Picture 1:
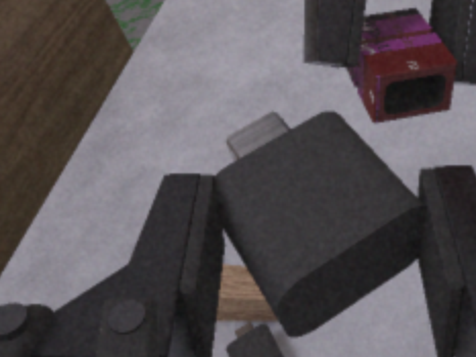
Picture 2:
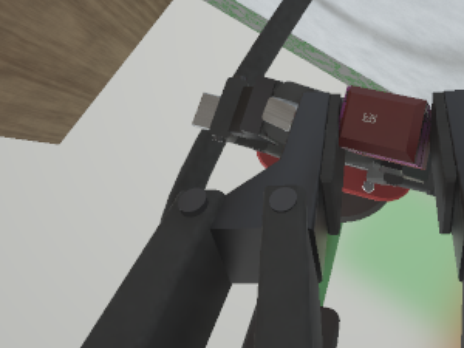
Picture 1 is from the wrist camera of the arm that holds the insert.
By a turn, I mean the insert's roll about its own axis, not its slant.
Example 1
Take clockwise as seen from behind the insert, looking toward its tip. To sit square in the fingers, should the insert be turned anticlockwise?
no
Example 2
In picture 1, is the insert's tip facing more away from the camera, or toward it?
away
